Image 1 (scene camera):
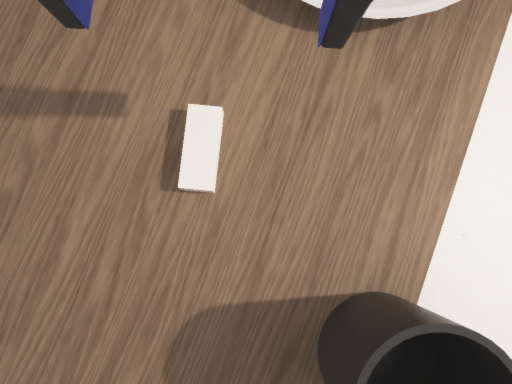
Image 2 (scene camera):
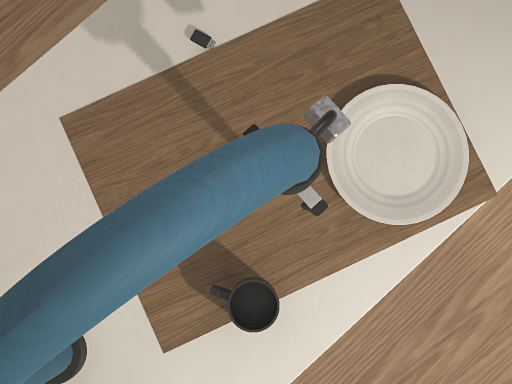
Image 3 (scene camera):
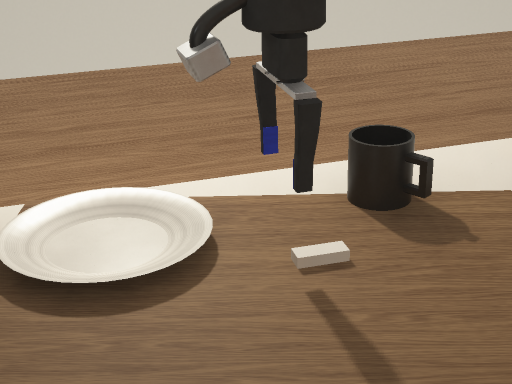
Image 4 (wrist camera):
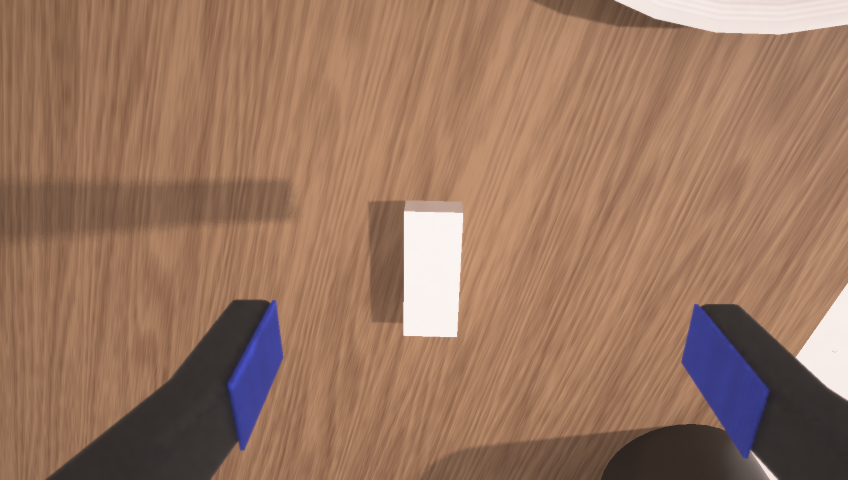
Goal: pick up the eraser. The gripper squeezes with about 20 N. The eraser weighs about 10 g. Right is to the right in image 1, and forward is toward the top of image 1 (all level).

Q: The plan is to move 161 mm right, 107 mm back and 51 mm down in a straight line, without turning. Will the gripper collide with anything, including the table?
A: No.
